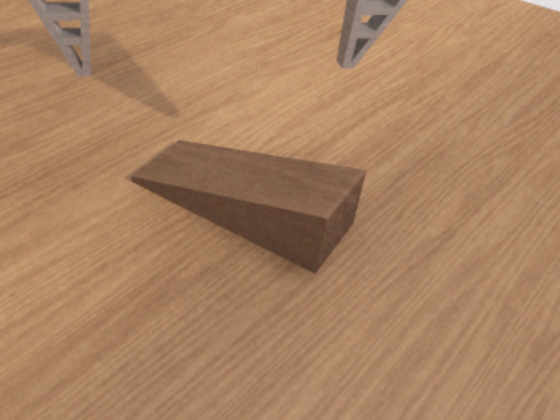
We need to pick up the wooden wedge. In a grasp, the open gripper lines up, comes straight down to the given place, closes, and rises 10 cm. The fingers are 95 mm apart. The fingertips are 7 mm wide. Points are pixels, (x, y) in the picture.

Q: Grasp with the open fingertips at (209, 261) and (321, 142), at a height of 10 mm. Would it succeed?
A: Yes
